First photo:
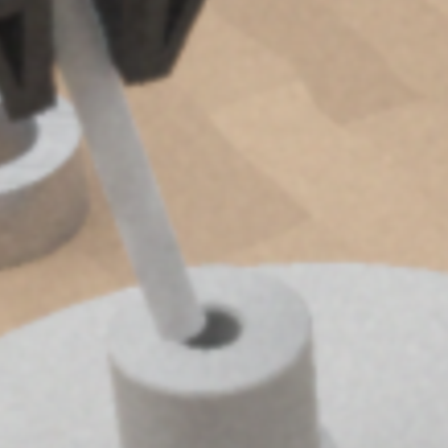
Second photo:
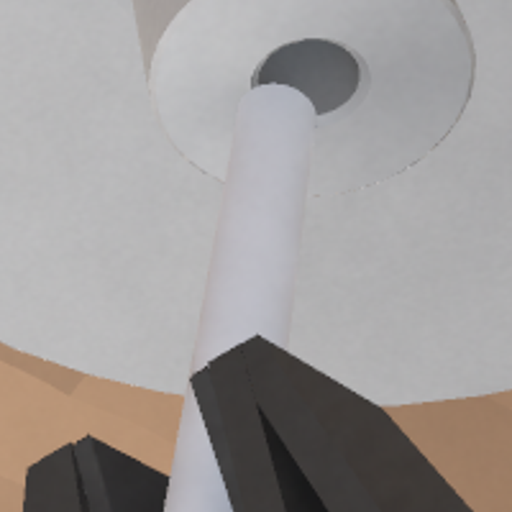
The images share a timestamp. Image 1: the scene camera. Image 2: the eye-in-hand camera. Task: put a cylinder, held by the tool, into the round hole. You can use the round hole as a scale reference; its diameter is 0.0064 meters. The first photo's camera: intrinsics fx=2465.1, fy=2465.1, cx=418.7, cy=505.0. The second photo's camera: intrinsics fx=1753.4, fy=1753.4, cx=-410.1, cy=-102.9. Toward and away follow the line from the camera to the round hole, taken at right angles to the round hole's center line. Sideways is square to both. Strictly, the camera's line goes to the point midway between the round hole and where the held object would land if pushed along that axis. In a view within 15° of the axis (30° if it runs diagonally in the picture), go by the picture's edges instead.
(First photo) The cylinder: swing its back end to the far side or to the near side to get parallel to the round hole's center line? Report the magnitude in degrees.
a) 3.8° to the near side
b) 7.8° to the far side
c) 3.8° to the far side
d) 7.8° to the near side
d

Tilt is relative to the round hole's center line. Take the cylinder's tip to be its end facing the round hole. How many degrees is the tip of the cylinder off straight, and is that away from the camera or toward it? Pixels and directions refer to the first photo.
7.8°, toward the camera

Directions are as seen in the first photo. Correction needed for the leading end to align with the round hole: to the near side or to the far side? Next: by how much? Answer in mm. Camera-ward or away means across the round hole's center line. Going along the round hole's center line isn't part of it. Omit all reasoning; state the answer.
far side, 0.9 mm

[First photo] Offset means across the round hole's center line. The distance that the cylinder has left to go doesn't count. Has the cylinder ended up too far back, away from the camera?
No

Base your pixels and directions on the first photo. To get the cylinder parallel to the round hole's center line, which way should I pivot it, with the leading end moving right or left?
left

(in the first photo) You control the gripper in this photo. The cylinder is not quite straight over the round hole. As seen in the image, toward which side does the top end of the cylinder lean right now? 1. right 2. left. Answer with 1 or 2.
2

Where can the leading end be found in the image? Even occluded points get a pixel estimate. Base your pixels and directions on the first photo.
x=182, y=328

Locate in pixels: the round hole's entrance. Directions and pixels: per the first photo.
x=208, y=326

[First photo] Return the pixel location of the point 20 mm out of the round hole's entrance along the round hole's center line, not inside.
x=191, y=157

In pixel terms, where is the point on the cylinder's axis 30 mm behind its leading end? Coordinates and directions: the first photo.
x=82, y=57

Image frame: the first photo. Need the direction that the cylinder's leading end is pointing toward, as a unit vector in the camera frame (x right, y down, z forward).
[0.24, 0.78, 0.58]

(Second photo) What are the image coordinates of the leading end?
x=277, y=112

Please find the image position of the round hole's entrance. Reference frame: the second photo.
x=310, y=83

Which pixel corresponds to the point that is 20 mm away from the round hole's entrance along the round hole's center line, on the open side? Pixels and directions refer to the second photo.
x=376, y=299

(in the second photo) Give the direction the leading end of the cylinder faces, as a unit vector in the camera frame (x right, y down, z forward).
[0.40, -0.48, 0.78]

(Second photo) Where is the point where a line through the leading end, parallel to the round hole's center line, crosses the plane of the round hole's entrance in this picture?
x=275, y=105

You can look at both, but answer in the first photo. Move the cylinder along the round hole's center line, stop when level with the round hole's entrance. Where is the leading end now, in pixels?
x=182, y=334
